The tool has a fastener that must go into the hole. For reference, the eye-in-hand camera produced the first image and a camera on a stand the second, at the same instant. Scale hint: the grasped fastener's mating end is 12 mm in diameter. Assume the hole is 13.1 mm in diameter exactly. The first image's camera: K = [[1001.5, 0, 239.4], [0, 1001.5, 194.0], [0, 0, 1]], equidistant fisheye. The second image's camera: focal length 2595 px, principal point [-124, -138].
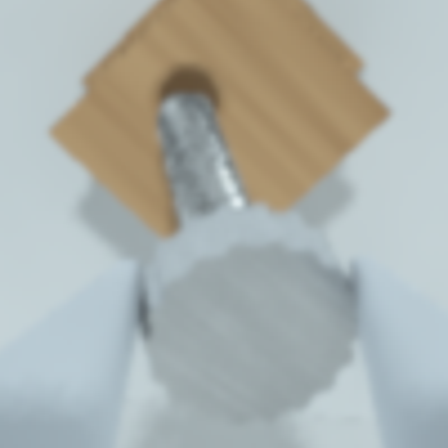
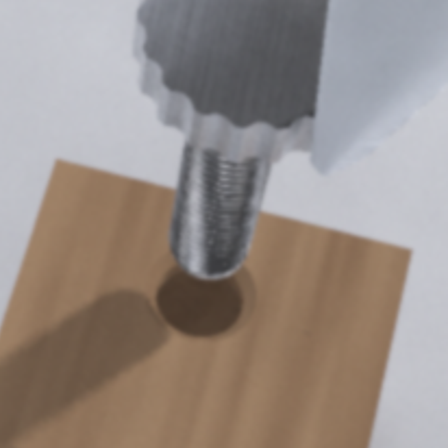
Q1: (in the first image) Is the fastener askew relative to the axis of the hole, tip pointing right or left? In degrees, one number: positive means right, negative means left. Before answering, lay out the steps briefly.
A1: Tip at [185, 119]
50 mm back along its center line: [223, 240]
If it were straight, that would be at [167, 213]
The difference has a component of 60.5 px right
At about 6.64 px/mm, that's 60.5 / 6.64 = 9.1 mm
Its tail end leans asin(9.1 / 50) = 10° that way, so its tip points left
Final answer: -10

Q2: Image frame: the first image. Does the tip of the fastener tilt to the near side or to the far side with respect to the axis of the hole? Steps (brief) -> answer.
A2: Tip at [185, 119]
50 mm back along its center line: [223, 240]
If it were straight, that would be at [167, 213]
The difference has a component of 19.1 px to the far side
At about 6.14 px/mm, that's 19.1 / 6.14 = 3.1 mm
Its tail end leans asin(3.1 / 50) = 4° that way, so its tip points to the near side
Final answer: near side
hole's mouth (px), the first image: [188, 101]
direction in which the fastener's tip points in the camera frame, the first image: [-0.16, -0.43, 0.89]
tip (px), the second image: [208, 242]
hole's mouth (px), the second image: [200, 292]
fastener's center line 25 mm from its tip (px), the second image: [222, 178]
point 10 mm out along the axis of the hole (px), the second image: [205, 257]
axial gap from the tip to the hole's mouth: 14.5 mm
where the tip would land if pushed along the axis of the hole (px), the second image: [201, 293]
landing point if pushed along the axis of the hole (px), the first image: [189, 100]
